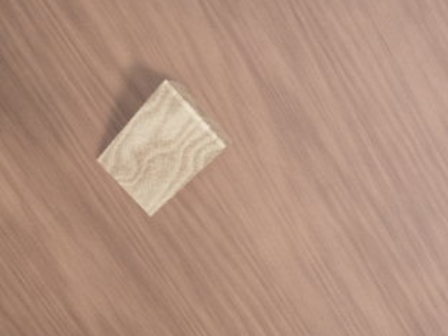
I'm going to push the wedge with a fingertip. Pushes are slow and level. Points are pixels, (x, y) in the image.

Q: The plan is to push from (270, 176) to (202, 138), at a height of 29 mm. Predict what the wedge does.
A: It slides, and turns counterclockwise by about 20° (seen from above).
